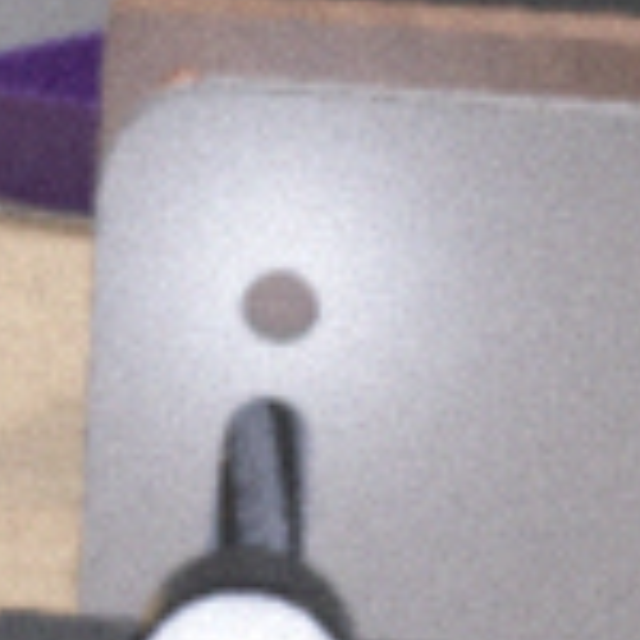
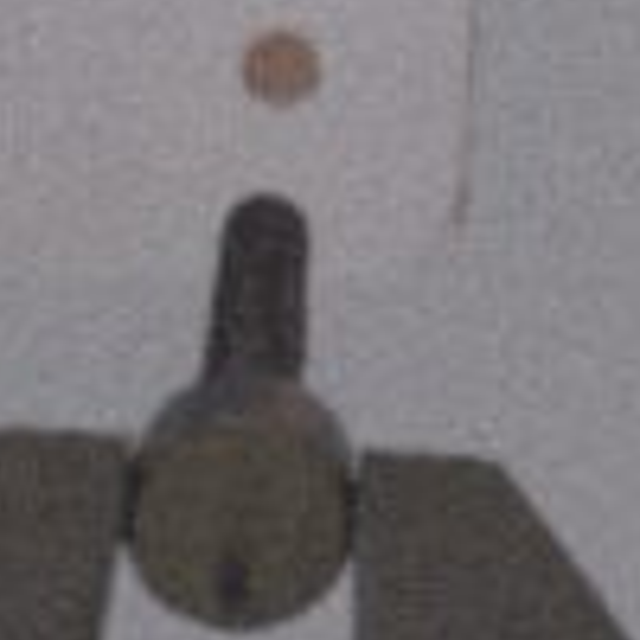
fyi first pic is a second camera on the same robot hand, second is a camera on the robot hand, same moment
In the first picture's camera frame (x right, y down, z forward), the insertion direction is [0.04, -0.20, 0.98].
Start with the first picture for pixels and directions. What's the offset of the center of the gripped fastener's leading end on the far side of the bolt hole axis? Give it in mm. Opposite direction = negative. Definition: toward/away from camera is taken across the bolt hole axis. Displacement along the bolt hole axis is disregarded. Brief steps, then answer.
The first picture: tip at (267, 437), bolt hole at (280, 307)
The second picture: tip at (265, 233), bolt hole at (280, 69)
Let g be the gap along the axis, d the offset away from the first picture's camera, and s the offset to the right in the first picture
s ≈ 0.0 mm
In the first picture it looks 8.7 mm out along the axis: 0.28 g + 0.96 d = 8.7
In the second picture it looks 10.9 mm out along the axis: 0.25 g - 0.97 d + 0.01 s = 10.9
Solving: g = 36.9 mm, d = -1.7 mm
So: -1.7
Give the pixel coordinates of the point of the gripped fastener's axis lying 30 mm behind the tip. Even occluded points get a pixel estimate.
(250, 612)
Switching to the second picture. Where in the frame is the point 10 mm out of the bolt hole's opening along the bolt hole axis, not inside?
(277, 101)
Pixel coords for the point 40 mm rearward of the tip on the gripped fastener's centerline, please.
(239, 525)
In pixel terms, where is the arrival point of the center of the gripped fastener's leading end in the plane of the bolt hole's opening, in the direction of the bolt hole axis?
(279, 89)
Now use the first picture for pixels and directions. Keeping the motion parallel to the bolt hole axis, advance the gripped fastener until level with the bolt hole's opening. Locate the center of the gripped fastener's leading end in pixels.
(281, 287)
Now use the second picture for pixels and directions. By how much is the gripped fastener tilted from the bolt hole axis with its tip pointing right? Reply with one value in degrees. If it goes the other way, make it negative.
0
